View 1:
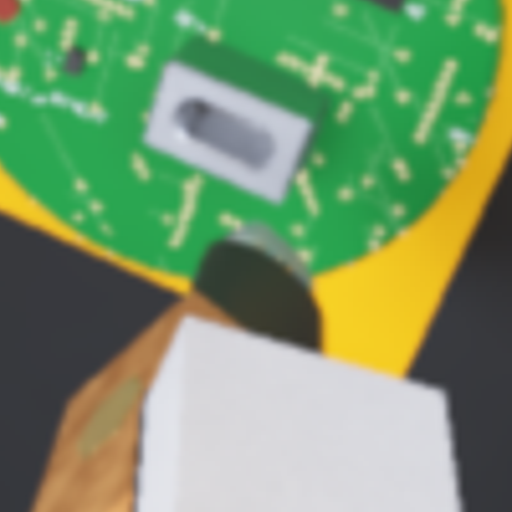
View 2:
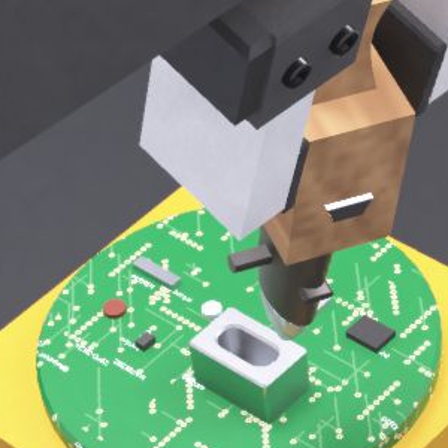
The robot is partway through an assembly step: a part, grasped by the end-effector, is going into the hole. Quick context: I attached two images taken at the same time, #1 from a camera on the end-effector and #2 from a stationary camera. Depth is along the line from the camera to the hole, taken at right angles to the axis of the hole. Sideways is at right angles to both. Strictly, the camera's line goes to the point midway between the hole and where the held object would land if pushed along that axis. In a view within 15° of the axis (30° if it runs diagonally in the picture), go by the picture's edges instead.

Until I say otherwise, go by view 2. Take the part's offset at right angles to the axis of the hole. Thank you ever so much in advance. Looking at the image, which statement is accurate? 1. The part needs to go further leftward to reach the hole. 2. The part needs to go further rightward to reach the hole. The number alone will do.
1

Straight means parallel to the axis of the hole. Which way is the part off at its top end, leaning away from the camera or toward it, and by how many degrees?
Toward the camera, 7.8°

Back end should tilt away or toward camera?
away

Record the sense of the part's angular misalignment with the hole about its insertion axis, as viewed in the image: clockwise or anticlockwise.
clockwise

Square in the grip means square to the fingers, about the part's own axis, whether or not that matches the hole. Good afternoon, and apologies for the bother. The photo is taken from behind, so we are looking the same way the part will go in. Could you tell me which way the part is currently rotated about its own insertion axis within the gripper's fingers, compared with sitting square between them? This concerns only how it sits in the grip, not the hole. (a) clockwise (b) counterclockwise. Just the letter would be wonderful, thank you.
a

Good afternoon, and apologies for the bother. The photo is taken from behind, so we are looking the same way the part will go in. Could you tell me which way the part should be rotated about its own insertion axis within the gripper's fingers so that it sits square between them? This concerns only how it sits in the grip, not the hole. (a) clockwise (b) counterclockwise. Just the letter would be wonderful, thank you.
b

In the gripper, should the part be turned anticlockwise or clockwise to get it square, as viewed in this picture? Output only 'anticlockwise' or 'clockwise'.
anticlockwise

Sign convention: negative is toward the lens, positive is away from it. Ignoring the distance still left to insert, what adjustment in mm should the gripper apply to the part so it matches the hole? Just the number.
9.8

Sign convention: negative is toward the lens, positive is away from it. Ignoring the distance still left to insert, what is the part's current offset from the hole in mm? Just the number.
-9.8

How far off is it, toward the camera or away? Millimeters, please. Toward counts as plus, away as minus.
+9.8 mm

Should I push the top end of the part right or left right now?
Left

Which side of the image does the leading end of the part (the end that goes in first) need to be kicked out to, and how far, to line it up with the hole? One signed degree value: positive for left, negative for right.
-9.7°
